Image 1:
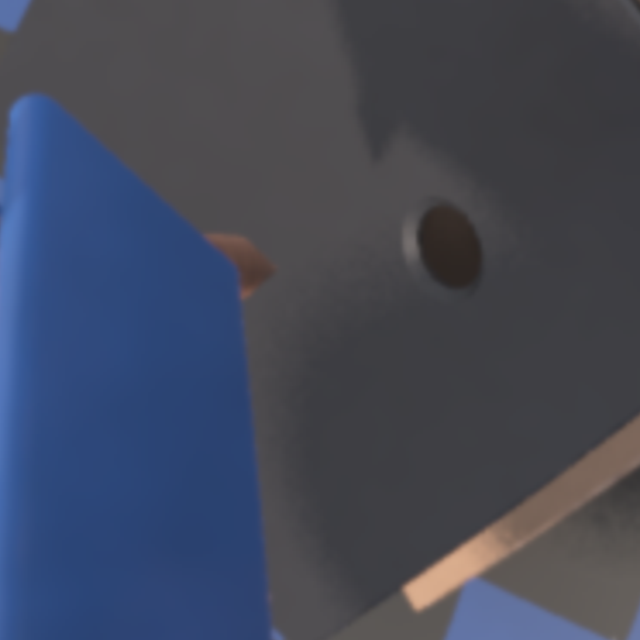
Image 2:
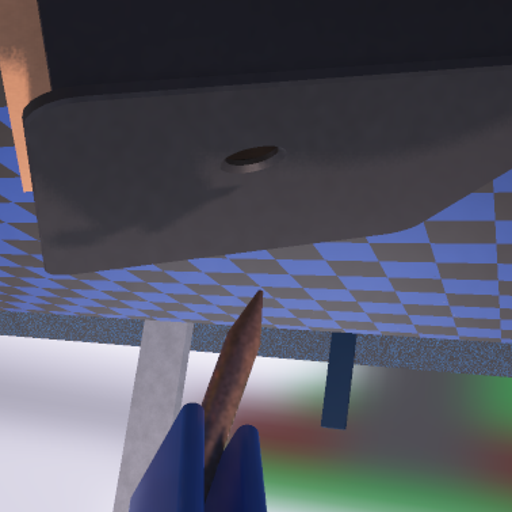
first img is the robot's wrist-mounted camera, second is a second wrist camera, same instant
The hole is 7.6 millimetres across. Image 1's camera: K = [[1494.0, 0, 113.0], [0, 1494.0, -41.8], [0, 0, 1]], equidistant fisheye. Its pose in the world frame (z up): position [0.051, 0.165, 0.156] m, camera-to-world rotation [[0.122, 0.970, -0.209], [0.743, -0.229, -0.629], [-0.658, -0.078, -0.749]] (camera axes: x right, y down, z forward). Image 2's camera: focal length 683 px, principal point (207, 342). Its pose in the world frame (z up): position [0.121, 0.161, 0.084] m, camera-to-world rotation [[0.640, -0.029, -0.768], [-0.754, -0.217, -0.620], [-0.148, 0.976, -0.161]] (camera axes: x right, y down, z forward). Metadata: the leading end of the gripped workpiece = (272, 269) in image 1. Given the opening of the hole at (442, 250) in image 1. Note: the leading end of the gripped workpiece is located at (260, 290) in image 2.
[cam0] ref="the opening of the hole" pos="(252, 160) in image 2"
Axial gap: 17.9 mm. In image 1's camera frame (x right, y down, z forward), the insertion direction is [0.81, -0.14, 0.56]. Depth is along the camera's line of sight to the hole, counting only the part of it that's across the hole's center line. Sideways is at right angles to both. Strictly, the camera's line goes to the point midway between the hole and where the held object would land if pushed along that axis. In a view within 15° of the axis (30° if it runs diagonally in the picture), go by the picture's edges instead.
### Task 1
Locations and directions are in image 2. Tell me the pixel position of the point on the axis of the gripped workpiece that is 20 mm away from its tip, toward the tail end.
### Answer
(213, 424)
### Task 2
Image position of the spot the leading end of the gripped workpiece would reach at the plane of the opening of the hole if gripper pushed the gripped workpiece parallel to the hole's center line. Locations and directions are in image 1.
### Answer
(430, 212)
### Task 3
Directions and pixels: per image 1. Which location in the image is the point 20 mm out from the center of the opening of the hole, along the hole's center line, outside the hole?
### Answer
(265, 318)
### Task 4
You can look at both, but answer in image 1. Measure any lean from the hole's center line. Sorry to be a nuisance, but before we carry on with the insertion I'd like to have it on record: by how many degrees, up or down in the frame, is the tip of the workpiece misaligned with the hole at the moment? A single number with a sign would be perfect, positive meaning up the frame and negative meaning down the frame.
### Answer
-8°
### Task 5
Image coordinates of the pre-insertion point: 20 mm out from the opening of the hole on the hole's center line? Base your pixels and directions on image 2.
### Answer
(279, 300)
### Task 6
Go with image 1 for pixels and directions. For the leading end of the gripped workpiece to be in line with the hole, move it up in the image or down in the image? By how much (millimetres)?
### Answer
Down, 3.4 mm
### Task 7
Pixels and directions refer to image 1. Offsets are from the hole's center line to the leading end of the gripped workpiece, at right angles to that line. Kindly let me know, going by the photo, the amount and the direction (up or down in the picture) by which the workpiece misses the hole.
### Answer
Up, 3.4 mm
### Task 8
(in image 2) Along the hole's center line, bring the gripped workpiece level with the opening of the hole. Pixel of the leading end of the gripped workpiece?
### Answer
(238, 169)
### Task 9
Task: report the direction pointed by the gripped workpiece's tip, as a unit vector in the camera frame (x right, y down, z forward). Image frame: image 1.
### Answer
[0.51, 0.19, 0.84]
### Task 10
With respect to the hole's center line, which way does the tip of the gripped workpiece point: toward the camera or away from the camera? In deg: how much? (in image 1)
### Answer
Away, 30 deg
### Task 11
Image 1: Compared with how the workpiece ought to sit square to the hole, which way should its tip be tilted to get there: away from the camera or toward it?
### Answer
Toward it
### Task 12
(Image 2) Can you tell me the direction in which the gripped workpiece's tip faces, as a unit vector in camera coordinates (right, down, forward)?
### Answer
[0.34, -0.91, 0.22]
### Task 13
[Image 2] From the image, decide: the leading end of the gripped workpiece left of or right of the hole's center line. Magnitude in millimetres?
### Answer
Left, 2.3 mm
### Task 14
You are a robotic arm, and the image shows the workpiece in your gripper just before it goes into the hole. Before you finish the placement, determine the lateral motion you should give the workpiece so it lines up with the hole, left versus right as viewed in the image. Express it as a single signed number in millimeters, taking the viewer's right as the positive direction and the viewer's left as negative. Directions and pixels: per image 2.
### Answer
+2.3 mm
